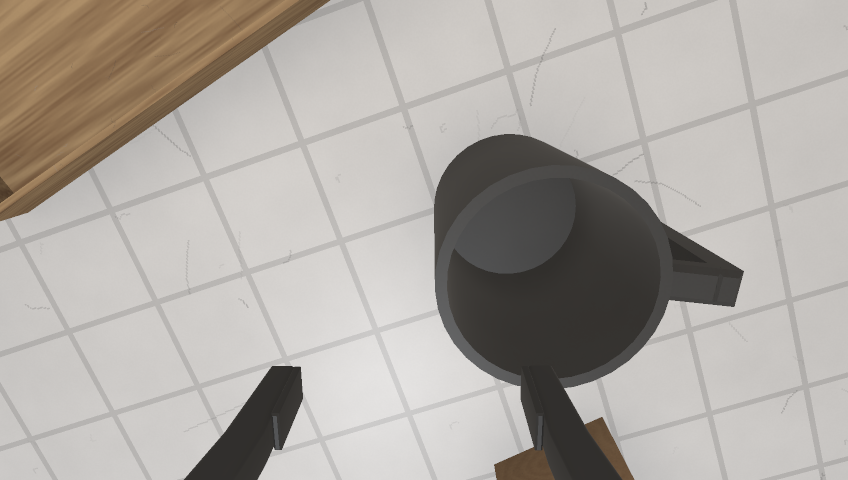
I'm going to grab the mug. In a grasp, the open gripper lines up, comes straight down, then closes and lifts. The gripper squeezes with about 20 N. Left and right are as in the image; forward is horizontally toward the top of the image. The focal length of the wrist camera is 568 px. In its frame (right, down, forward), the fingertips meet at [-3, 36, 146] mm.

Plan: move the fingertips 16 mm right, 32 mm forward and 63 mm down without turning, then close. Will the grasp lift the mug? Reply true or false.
true
